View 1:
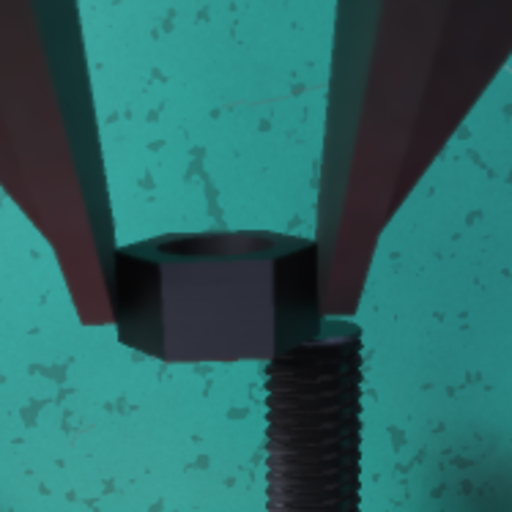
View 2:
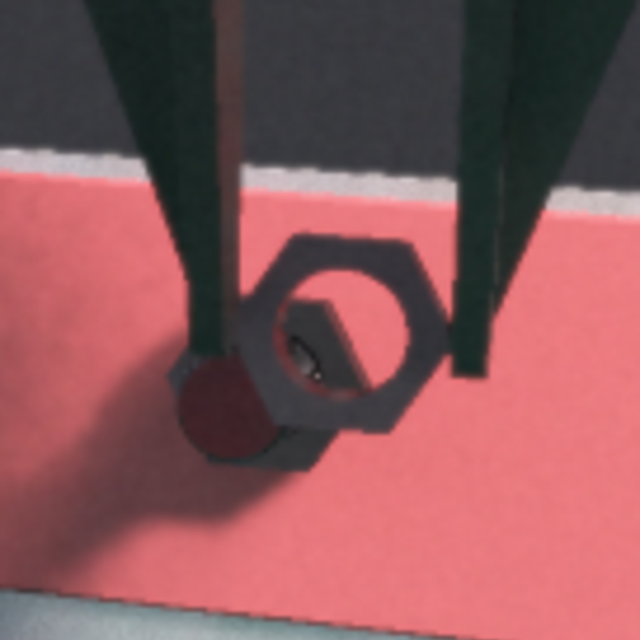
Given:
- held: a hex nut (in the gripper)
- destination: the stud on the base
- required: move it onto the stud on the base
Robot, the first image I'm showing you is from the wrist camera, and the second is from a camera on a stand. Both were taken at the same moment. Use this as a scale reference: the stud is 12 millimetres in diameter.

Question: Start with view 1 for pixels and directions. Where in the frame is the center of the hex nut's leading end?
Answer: (219, 339)
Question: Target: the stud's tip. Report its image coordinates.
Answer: (313, 328)
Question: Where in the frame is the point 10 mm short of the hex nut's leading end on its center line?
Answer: (215, 247)
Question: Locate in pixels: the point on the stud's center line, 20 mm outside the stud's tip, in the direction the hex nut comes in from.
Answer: (313, 149)
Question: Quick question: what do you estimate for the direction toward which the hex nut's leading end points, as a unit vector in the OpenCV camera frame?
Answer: [0.04, 0.92, 0.39]
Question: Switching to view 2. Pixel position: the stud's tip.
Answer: (231, 406)
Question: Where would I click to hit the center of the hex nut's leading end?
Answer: (347, 328)
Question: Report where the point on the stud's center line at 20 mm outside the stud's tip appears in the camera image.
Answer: (207, 423)
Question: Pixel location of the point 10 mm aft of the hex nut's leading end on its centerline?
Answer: (339, 334)
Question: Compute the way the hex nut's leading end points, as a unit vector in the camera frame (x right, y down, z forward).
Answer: [0.32, -0.06, 0.94]
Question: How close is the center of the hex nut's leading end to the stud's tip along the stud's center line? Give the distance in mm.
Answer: 1 mm
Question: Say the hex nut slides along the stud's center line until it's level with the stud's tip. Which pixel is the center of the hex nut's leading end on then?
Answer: (348, 328)
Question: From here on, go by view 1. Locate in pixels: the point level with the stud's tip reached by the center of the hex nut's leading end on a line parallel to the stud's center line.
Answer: (219, 350)
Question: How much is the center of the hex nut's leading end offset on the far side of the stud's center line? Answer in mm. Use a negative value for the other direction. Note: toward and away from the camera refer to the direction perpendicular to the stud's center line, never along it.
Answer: -10
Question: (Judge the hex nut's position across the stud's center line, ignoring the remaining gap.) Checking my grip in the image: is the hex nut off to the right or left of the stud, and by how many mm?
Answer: Left, 11 mm
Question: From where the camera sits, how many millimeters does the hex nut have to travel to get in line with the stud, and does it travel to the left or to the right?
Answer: 11 mm, to the right
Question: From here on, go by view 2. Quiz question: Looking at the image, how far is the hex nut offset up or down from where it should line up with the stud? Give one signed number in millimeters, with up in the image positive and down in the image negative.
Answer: +8 mm
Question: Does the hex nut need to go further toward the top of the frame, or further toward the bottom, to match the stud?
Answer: Further toward the bottom
